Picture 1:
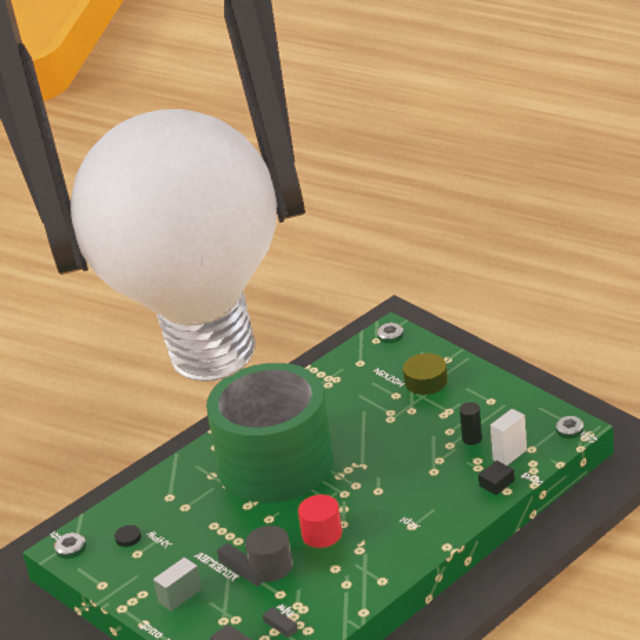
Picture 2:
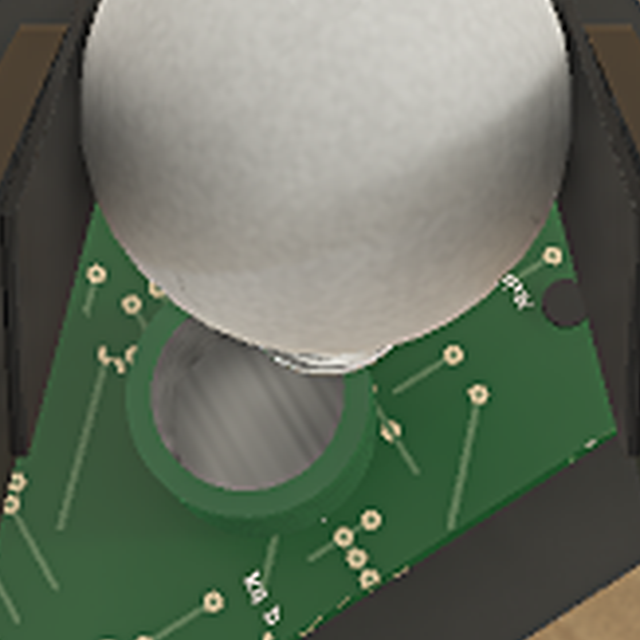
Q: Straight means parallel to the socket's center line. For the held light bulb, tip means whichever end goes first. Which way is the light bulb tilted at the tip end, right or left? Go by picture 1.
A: Right
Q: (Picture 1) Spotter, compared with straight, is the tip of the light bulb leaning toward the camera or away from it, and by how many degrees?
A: Away from the camera, 9°
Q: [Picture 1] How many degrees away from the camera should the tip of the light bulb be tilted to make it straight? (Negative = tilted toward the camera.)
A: -9°
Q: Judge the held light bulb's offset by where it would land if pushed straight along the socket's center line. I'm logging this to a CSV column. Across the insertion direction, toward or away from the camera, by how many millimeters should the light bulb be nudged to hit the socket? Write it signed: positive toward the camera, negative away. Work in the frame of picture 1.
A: -5
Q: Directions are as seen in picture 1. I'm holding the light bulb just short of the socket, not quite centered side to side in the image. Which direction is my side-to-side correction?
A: Rightward.
